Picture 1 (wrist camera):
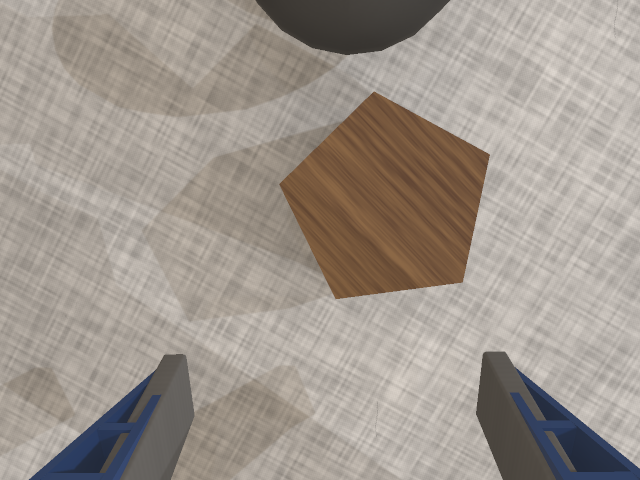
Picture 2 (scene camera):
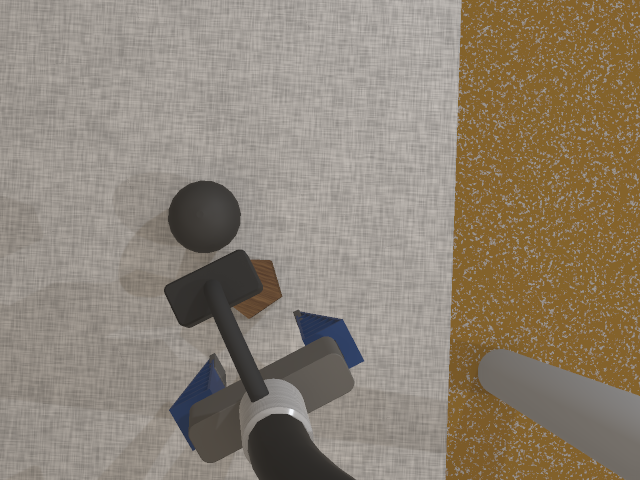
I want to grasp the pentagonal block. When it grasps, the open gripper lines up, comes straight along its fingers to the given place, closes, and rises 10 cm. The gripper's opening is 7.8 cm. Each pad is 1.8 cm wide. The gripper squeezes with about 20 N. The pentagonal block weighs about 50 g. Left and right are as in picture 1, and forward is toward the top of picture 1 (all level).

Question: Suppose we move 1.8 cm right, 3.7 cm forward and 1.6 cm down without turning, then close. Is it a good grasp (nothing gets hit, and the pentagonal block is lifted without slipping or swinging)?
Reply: Yes

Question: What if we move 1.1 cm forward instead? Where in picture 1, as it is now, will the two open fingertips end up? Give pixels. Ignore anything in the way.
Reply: [190, 347] and [480, 345]

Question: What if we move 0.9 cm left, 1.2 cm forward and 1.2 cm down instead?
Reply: [171, 330] and [435, 327]

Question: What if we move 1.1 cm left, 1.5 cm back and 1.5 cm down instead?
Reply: [171, 413] and [425, 412]
